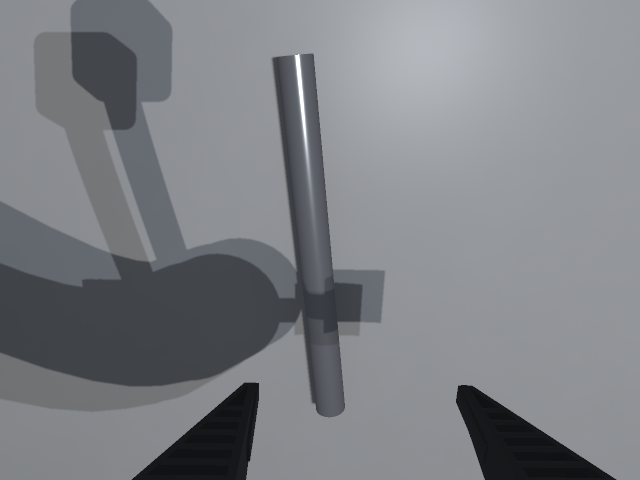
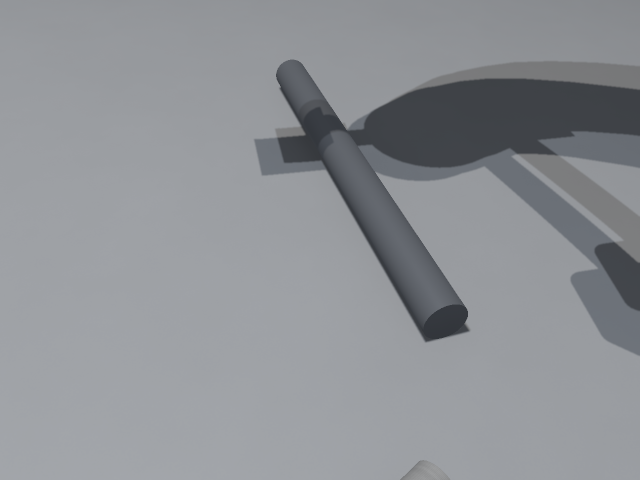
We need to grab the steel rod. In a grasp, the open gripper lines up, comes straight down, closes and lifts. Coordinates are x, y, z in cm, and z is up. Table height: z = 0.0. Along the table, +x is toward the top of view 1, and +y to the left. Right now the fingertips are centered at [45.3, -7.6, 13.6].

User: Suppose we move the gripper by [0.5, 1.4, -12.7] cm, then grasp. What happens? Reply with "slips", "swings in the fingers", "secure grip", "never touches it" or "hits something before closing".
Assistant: secure grip
